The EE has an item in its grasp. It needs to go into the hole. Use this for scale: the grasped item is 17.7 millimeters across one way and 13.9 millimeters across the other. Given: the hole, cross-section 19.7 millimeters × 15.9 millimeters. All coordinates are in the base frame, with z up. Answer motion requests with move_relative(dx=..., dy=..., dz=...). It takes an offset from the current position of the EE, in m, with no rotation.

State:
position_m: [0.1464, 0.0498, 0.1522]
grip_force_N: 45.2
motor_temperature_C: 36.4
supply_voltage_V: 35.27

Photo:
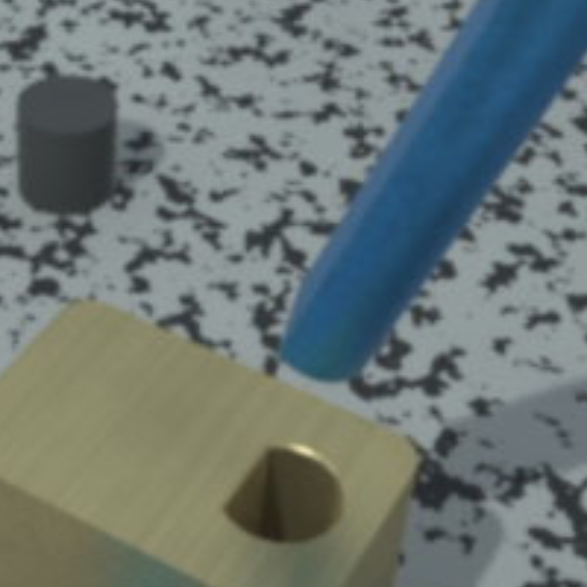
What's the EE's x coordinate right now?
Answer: 0.1464 m
